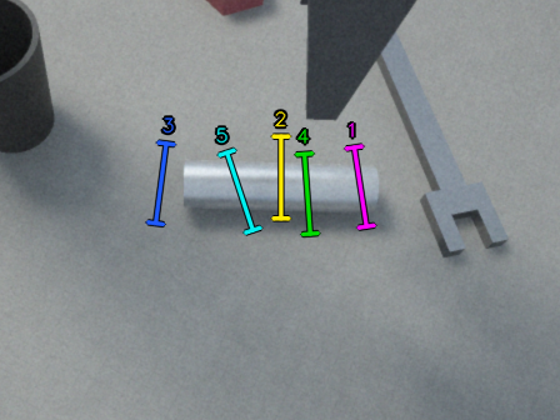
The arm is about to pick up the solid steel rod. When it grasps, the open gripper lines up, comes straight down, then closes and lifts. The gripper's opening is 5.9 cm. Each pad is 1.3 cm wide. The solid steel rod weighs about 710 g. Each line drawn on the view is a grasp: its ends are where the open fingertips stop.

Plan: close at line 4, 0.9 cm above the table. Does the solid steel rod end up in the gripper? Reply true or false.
true
